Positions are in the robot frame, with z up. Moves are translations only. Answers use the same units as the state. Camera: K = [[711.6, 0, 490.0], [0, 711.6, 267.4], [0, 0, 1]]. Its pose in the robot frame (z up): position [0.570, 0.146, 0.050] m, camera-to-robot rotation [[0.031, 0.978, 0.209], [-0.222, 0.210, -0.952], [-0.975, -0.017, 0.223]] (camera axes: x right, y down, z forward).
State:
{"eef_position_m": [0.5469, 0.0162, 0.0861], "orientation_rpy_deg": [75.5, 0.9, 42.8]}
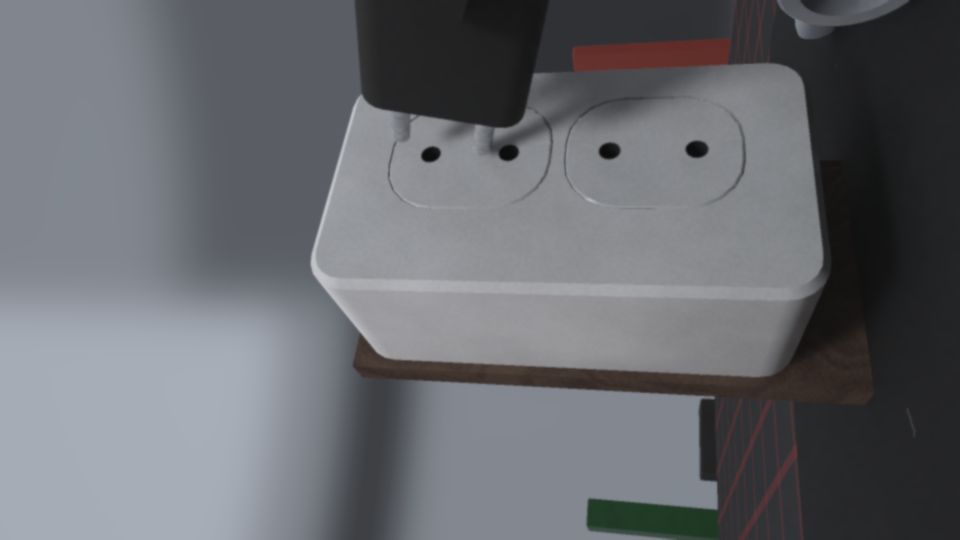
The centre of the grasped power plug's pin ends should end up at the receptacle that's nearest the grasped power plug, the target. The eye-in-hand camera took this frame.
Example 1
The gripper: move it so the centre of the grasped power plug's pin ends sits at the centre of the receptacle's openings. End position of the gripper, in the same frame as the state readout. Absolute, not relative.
[0.5496, 0.0129, 0.0803]
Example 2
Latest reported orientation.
[75.5, 0.9, 42.8]
